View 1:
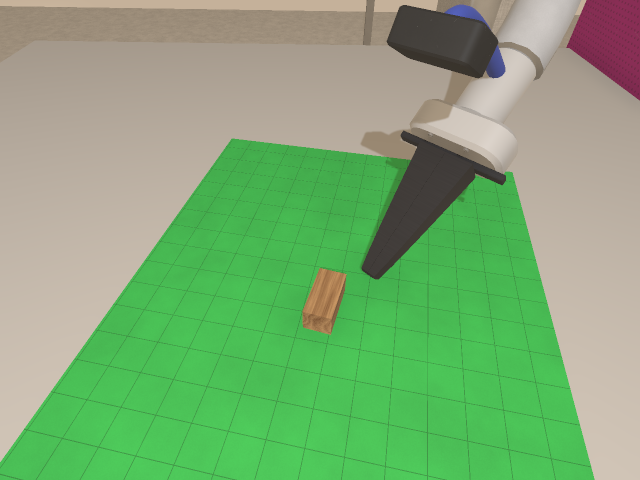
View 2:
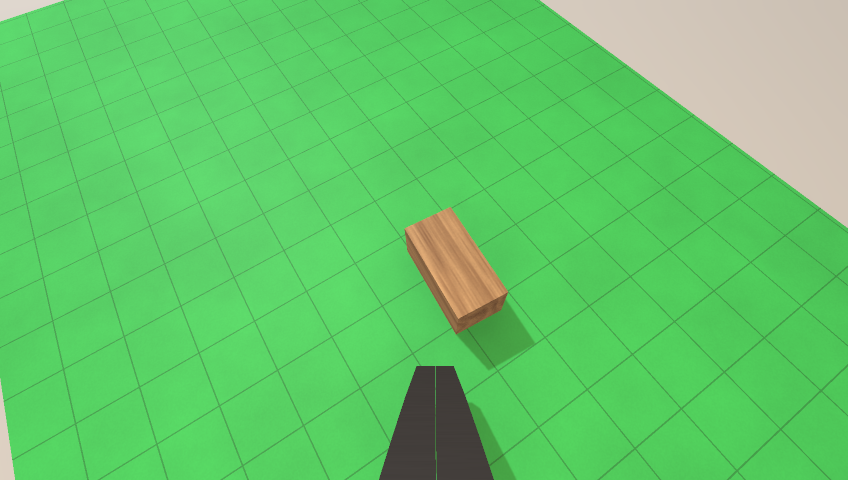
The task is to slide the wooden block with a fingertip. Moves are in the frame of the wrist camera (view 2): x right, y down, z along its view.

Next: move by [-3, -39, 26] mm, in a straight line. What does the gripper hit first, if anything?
The wooden block
